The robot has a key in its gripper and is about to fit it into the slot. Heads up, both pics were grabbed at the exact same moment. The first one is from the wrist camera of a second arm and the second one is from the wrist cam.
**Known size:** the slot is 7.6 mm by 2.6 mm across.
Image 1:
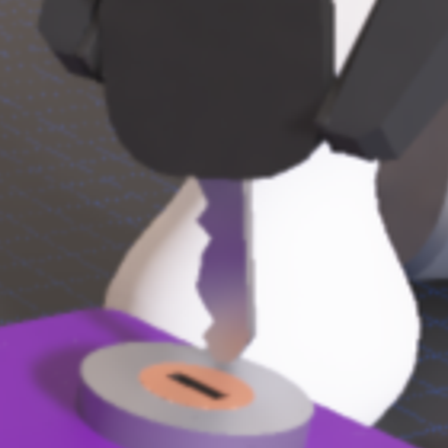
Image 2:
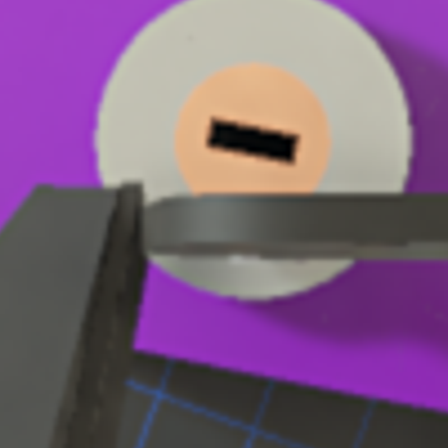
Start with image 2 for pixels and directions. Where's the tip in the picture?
[267, 251]

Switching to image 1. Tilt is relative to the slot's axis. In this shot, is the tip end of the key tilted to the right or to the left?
It's tilted to the right.

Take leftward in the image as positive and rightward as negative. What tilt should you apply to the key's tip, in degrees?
13°

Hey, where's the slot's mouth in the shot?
[196, 386]

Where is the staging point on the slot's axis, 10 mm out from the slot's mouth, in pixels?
[213, 302]

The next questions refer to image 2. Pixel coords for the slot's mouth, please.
[252, 141]

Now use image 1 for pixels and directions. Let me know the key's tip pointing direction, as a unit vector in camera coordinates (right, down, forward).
[0.09, 0.93, 0.35]

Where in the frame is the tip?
[227, 360]

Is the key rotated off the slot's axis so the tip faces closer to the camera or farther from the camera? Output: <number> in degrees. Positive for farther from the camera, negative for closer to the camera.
-3

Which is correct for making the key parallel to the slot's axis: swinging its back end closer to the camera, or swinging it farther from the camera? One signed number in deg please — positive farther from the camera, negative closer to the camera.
-3

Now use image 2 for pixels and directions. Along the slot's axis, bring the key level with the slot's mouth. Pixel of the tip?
[268, 250]

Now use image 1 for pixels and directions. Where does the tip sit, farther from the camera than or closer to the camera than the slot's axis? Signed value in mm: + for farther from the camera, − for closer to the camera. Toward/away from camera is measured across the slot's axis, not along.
8.8

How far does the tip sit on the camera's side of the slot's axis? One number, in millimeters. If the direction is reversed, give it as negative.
-8.8

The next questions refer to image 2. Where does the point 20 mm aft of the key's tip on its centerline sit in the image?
[311, 239]

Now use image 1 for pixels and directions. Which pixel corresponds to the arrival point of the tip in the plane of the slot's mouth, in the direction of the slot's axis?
[226, 364]

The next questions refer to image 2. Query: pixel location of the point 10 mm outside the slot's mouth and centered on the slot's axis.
[243, 136]

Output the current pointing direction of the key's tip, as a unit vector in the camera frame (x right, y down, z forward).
[-0.20, 0.24, 0.95]

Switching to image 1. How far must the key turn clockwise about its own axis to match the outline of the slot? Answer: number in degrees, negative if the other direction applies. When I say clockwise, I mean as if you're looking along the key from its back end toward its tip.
11

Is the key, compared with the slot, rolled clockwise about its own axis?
No
